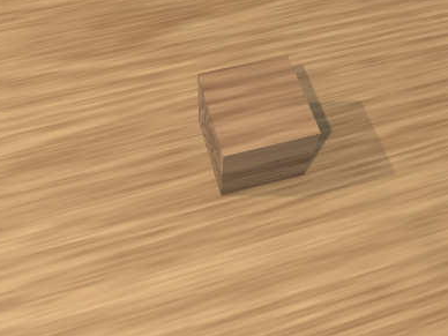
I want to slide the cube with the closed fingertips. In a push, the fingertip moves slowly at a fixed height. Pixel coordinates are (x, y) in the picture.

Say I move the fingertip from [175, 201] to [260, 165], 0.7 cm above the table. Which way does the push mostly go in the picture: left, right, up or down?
right

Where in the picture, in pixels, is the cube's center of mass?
[253, 126]

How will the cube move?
It slides, and turns counterclockwise by about 50° (seen from above).
